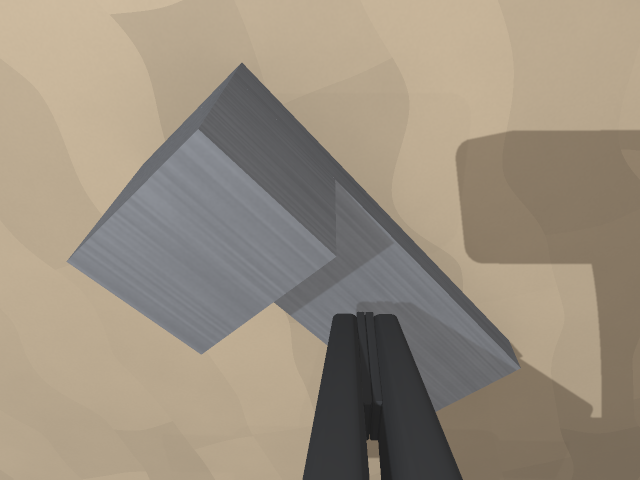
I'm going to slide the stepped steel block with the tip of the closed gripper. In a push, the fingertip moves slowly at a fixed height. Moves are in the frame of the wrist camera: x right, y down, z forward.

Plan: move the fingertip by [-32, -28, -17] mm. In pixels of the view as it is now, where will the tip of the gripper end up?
[234, 224]

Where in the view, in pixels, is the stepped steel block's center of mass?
[301, 253]

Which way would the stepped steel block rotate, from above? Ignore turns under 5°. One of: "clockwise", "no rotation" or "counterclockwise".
no rotation

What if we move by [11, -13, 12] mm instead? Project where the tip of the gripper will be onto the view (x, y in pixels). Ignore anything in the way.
[396, 278]
